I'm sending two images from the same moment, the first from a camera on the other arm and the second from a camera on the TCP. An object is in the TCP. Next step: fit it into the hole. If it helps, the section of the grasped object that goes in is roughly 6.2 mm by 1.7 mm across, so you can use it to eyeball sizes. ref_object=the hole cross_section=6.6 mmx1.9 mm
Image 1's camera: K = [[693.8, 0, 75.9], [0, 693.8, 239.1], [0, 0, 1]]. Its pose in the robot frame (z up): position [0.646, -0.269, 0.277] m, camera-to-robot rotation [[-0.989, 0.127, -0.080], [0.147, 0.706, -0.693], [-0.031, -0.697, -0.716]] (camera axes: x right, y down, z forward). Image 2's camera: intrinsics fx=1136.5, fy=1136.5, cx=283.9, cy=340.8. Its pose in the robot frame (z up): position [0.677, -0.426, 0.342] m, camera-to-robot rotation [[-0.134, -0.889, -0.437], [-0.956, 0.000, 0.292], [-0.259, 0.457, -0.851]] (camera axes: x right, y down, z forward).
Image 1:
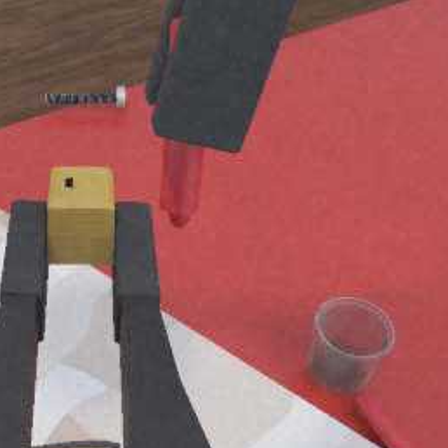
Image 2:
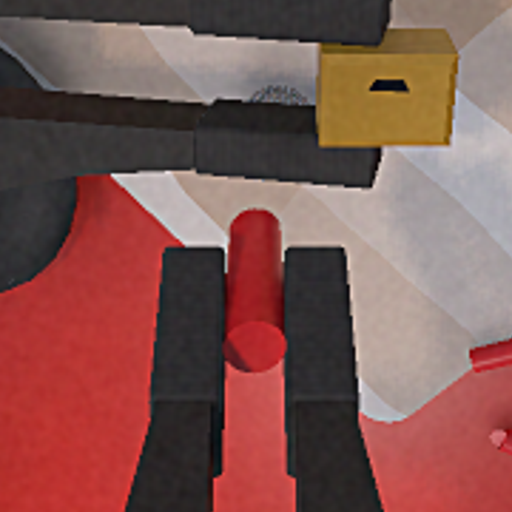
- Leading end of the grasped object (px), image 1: (176, 225)
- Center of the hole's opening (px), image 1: (68, 182)
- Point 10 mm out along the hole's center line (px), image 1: (69, 142)
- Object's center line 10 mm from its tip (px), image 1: (180, 181)
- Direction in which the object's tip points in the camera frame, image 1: [-0.01, 0.87, 0.49]
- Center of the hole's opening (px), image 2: (389, 85)
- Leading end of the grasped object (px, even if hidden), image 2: (254, 219)
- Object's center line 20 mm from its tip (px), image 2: (254, 275)
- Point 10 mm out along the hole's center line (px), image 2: (396, 107)
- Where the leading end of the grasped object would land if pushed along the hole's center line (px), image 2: (254, 218)
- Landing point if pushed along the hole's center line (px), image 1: (176, 226)

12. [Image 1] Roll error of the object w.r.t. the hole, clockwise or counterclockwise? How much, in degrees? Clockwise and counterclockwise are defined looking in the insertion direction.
30.6 degrees counterclockwise

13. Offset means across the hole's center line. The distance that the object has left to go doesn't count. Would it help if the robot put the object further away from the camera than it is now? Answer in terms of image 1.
Yes

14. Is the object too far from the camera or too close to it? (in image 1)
Too close to the camera, by 19.3 mm.

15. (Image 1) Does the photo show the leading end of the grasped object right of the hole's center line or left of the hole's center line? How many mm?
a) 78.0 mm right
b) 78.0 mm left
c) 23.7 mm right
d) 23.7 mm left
c

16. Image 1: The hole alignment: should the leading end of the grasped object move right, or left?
Left
